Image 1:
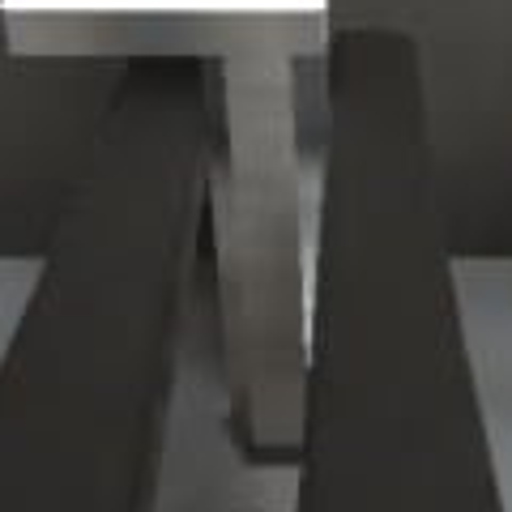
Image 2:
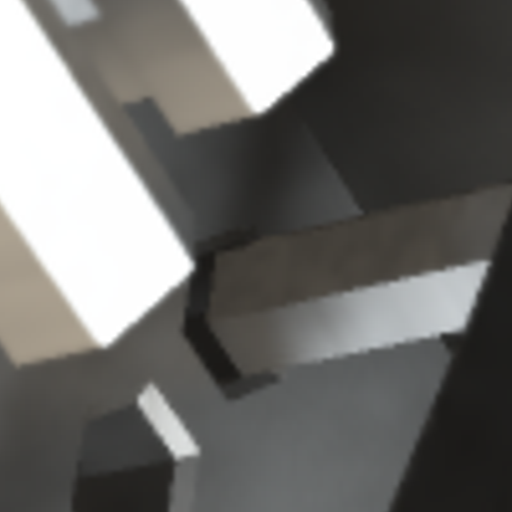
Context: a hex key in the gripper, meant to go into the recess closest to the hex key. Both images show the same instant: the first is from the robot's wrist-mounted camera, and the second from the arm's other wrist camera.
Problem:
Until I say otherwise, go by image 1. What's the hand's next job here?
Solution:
It's lined up and straight, so guide it straight in.
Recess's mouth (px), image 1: (285, 410)
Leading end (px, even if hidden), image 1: (286, 406)
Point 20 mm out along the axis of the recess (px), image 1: (272, 210)
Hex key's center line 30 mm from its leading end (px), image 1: (265, 91)
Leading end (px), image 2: (244, 308)
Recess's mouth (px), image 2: (240, 311)
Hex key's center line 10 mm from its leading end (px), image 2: (401, 272)
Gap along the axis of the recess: 0.2 mm
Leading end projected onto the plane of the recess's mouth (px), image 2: (241, 309)
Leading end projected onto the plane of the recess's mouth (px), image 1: (286, 407)
